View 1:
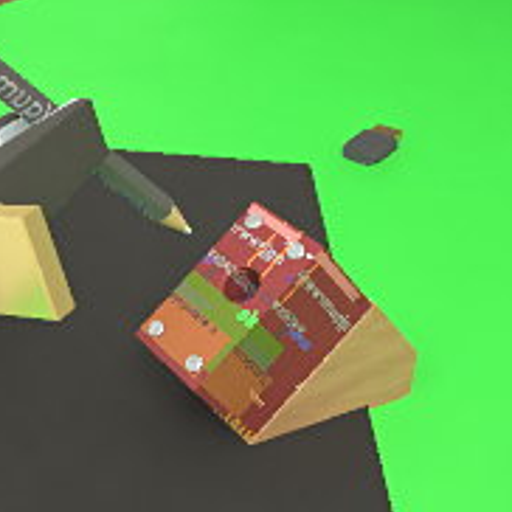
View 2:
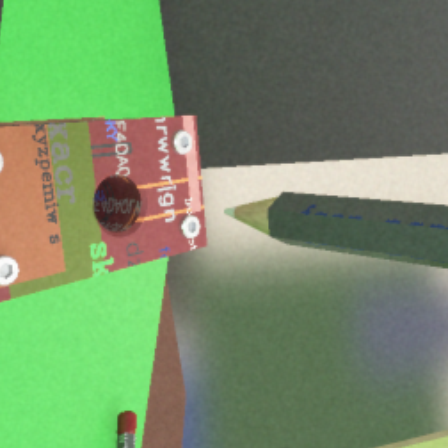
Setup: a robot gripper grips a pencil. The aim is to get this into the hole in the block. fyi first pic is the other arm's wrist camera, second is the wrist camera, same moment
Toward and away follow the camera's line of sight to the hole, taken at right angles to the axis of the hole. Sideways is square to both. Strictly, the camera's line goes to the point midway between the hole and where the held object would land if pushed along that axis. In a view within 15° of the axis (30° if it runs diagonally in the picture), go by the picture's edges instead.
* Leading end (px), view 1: (190, 232)
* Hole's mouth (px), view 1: (240, 283)
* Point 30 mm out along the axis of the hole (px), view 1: (187, 229)
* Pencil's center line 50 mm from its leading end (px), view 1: (80, 144)
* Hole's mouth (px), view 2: (120, 203)
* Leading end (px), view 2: (225, 211)
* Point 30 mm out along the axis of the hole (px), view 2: (231, 211)
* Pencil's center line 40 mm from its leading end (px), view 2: (420, 234)
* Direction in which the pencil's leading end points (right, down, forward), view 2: [-0.76, -0.10, 0.65]
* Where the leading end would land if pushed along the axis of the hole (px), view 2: (120, 204)
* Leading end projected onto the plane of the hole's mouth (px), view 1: (240, 283)
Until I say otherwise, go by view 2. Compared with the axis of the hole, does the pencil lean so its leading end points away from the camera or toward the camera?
Away
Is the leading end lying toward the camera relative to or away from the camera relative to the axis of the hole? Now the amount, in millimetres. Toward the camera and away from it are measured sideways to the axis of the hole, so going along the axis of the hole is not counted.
0 mm
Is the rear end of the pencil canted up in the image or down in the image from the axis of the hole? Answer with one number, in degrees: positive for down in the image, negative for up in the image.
2
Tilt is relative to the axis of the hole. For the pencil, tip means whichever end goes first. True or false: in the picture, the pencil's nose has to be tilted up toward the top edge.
False
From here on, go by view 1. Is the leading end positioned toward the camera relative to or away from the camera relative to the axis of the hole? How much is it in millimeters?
0 mm
